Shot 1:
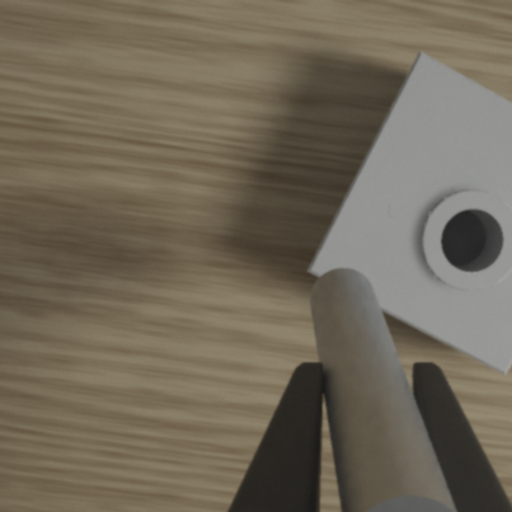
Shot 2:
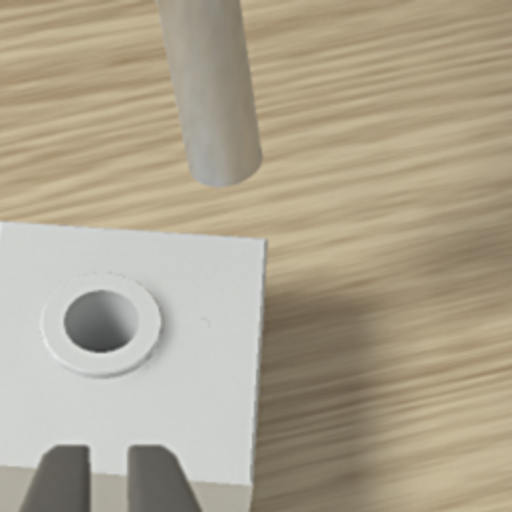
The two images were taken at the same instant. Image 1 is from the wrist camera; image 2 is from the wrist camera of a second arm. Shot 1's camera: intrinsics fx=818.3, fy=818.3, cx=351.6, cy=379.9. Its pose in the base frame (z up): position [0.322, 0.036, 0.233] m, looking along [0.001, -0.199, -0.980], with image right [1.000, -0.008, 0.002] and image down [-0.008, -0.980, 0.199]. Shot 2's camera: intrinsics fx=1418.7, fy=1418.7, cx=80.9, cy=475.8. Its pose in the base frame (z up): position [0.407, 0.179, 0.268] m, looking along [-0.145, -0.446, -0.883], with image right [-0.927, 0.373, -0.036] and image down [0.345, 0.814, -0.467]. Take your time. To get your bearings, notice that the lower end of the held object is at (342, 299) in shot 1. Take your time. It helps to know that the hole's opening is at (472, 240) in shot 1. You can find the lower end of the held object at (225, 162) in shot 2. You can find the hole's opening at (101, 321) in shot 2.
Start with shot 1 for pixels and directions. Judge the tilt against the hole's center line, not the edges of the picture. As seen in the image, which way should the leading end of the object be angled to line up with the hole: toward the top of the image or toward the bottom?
bottom

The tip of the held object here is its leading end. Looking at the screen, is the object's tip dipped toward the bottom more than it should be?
No

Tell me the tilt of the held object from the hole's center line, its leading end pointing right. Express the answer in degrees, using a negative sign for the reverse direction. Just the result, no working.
-5

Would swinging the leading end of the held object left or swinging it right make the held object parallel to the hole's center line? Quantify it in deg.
right, 5 degrees

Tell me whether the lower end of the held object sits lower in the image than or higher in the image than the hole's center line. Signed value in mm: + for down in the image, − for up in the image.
12

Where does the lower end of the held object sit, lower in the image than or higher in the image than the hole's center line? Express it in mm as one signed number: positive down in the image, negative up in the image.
12
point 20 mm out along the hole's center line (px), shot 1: (485, 243)
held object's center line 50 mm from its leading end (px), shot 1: (368, 400)
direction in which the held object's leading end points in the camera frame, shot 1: [-0.10, -0.42, 0.90]
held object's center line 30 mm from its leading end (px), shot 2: (203, 29)
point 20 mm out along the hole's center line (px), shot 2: (98, 260)
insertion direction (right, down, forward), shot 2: [0.04, 0.47, 0.88]
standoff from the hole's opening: 20 mm
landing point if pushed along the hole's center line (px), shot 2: (220, 227)
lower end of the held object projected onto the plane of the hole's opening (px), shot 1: (343, 290)

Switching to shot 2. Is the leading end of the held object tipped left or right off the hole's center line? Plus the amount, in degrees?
right, 11 degrees
